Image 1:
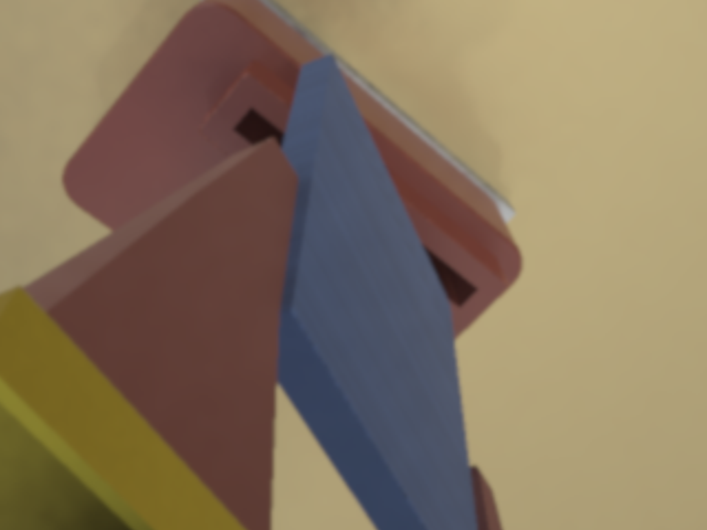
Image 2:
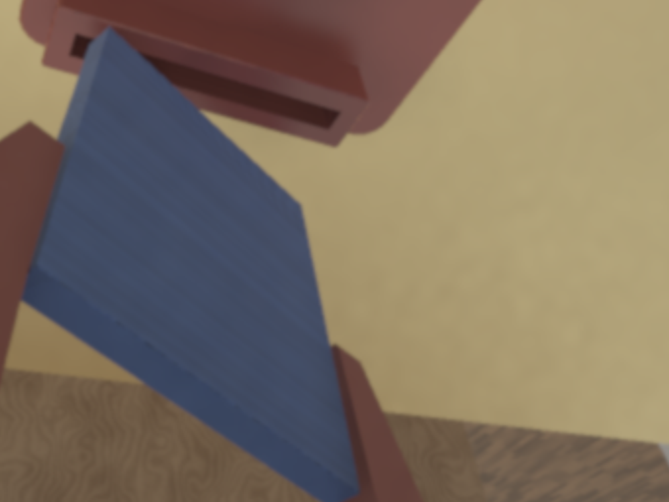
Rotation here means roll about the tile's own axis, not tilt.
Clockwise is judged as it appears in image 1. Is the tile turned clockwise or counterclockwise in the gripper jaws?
Clockwise

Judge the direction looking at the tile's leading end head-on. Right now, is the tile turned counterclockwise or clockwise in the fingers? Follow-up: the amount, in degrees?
3 deg counterclockwise
